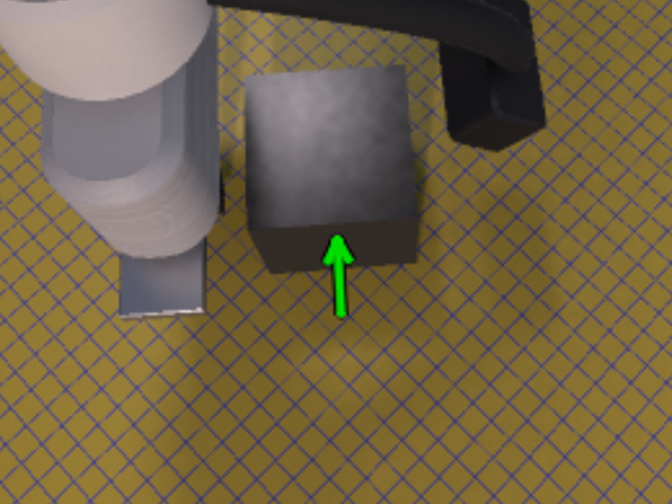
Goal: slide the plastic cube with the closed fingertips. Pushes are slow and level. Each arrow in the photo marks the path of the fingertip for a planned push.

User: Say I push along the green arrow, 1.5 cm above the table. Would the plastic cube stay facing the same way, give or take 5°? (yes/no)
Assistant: yes
